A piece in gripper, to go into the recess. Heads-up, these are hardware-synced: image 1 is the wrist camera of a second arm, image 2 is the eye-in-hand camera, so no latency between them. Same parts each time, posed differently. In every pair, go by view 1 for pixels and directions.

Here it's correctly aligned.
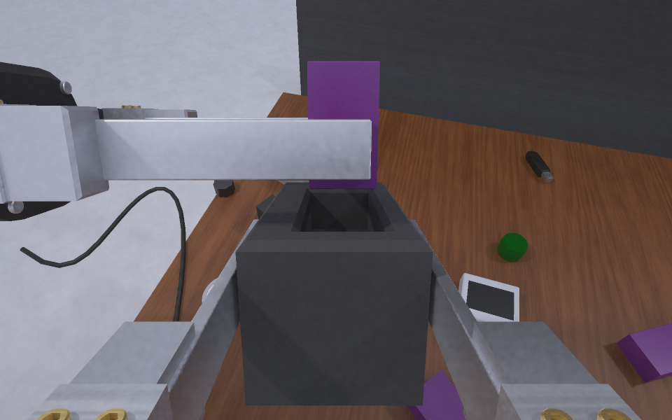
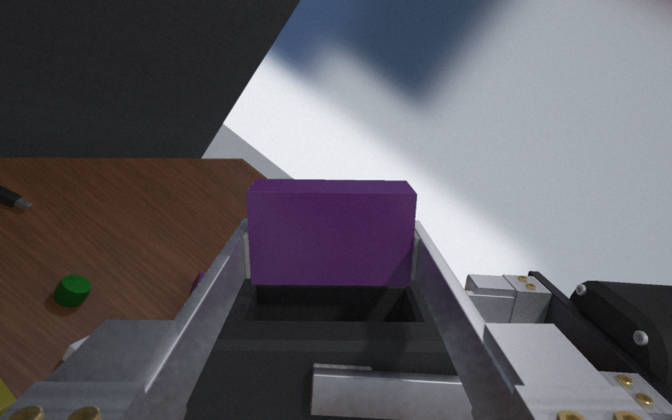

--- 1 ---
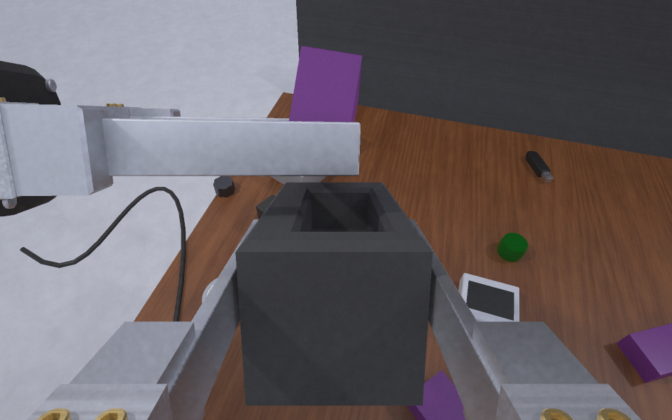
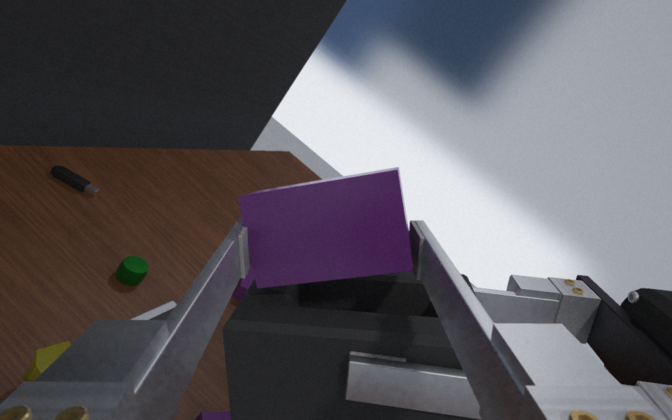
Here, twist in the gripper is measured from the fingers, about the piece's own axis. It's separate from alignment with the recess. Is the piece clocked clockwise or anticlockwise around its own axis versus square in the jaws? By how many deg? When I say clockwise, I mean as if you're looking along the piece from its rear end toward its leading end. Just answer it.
11 degrees clockwise

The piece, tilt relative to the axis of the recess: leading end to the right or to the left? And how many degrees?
10 degrees left

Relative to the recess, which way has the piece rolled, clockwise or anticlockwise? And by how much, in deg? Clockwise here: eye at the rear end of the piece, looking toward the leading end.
3 degrees clockwise

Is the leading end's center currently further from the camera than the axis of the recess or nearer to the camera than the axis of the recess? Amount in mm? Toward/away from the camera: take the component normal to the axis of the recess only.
12.6 mm further
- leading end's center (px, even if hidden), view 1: x=320, y=167
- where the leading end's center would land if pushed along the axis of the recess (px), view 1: x=320, y=197

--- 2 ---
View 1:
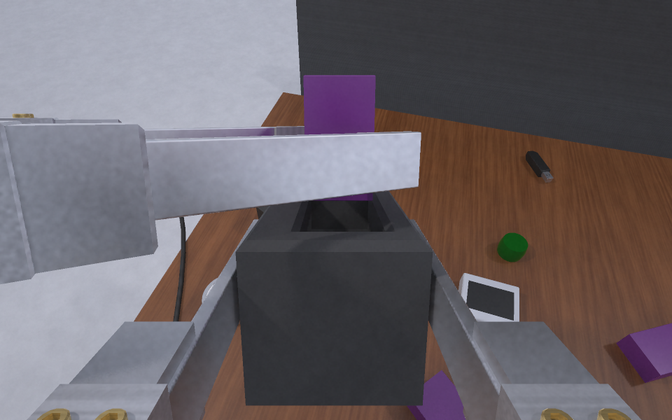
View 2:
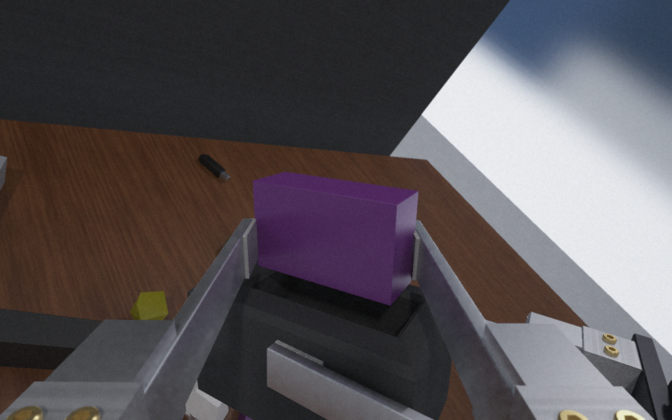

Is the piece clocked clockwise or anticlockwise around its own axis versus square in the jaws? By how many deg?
31 degrees clockwise

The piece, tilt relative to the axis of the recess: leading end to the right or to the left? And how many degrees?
0 degrees

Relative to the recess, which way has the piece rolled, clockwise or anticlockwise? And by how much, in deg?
0 degrees

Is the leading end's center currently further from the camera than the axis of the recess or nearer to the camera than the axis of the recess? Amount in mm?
0.1 mm further
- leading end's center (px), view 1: x=338, y=183
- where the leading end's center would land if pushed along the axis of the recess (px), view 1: x=338, y=204
